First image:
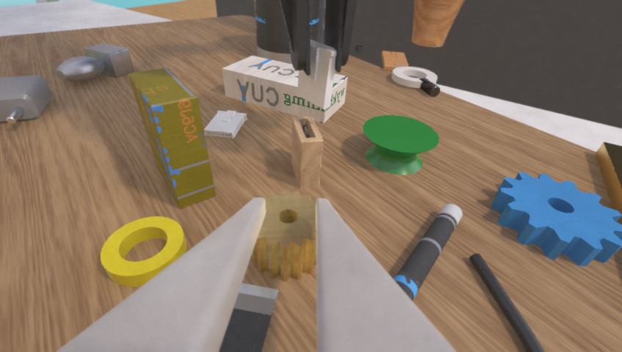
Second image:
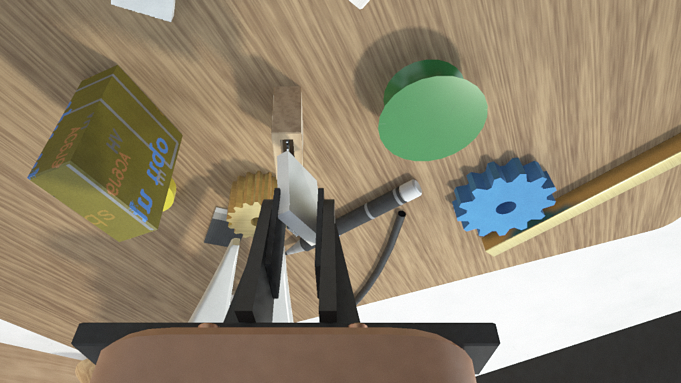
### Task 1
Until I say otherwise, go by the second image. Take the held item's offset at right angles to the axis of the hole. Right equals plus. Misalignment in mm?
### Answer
3.6 mm

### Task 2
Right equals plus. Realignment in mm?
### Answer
-3.6 mm

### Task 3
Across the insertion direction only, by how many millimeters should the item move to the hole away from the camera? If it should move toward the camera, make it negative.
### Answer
+6.1 mm

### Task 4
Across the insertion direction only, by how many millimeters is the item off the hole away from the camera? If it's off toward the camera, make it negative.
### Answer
-6.1 mm

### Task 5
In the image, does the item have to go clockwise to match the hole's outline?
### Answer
Yes.

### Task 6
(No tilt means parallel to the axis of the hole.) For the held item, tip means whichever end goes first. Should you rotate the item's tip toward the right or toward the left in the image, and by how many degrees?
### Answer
Toward the right, 3°

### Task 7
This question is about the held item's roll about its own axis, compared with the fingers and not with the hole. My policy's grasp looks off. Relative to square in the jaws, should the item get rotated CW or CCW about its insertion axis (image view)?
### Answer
CW

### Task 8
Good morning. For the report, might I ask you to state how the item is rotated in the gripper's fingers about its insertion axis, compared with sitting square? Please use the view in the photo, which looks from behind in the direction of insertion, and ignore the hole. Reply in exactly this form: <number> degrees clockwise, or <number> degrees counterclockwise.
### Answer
29 degrees counterclockwise

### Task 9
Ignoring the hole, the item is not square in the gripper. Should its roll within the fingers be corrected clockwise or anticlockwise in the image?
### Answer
Clockwise
